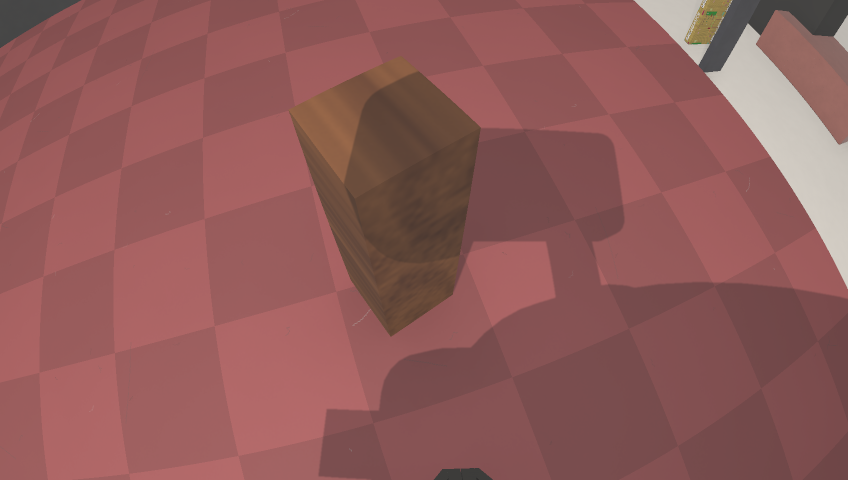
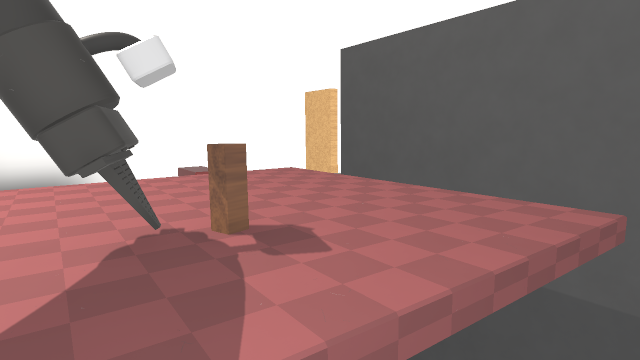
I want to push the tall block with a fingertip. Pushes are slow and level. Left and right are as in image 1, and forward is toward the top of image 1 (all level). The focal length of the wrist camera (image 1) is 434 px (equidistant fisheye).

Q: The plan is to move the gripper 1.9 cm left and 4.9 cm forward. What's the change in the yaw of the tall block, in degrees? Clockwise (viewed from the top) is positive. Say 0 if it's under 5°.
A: 16
